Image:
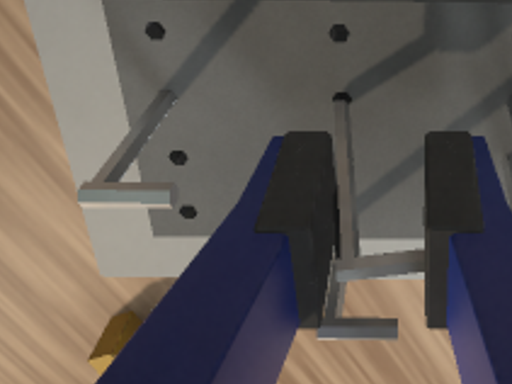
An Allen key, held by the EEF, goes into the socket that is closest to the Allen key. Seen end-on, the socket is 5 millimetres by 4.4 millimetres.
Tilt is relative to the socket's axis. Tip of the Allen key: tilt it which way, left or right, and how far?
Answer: 11.8° to the right

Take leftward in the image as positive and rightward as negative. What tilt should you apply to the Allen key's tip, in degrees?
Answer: -11.8°

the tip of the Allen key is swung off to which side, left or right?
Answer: left

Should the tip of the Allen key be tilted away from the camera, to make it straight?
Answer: Yes

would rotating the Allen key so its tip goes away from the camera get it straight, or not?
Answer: yes

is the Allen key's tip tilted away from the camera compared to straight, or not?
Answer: no
